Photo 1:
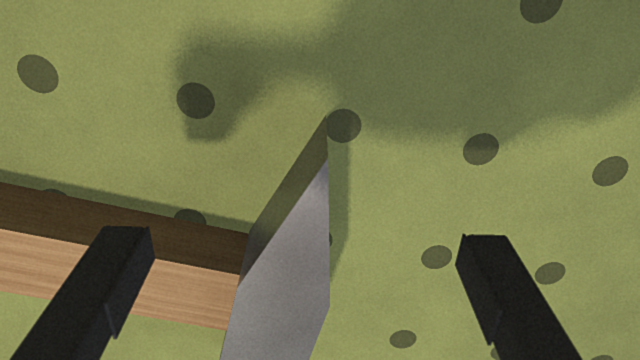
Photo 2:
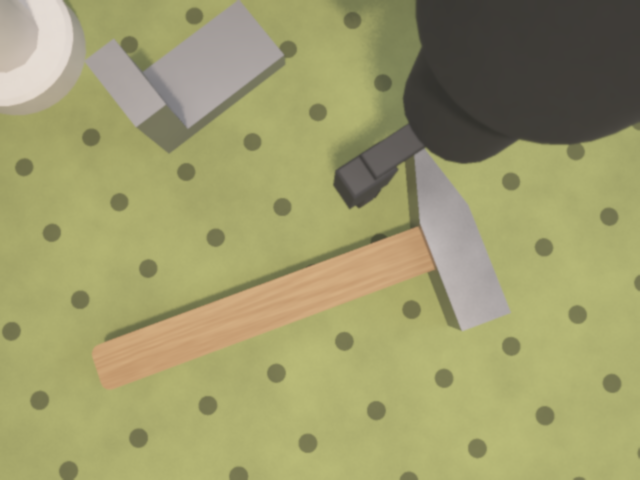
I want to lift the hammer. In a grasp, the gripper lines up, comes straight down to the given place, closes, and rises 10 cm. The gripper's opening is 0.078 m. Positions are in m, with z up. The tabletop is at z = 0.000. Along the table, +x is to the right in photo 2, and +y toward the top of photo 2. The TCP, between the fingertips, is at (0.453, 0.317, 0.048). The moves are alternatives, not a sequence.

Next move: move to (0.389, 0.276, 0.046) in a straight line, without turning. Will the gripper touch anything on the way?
No

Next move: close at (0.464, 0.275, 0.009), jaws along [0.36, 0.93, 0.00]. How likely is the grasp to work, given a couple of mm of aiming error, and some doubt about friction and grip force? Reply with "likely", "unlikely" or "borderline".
borderline
